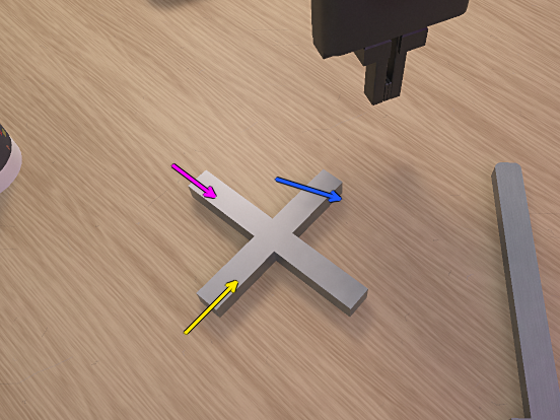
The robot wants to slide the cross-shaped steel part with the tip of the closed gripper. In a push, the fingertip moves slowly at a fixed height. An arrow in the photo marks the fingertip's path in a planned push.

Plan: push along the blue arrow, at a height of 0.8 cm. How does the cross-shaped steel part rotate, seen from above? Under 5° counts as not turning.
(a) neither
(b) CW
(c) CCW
b
